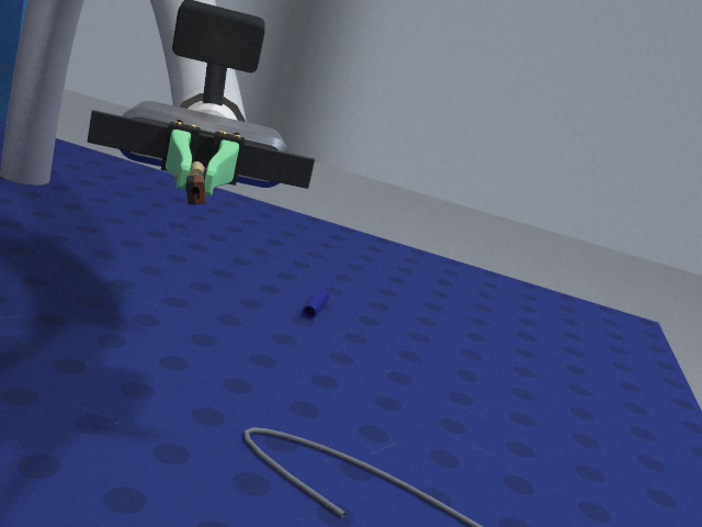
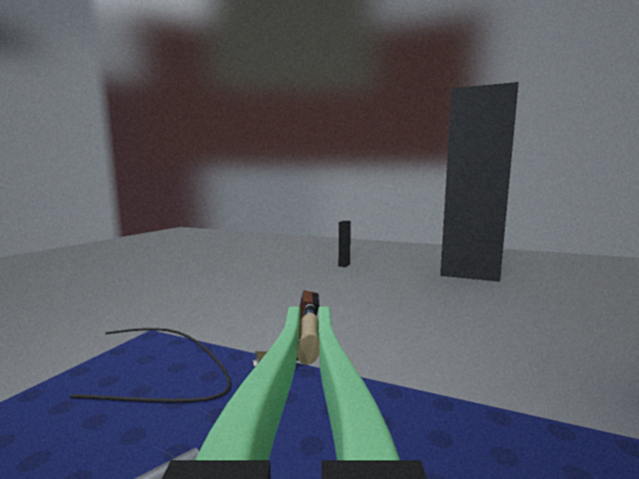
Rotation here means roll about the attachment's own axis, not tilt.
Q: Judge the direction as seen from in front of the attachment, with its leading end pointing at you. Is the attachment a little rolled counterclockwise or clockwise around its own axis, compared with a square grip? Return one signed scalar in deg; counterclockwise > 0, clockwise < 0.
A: 14.3

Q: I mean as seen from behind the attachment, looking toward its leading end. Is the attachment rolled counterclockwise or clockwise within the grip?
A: clockwise

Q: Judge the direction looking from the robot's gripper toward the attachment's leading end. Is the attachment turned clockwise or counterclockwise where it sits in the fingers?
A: clockwise

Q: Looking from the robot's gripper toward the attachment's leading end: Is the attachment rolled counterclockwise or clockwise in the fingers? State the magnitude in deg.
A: clockwise, 14.3°
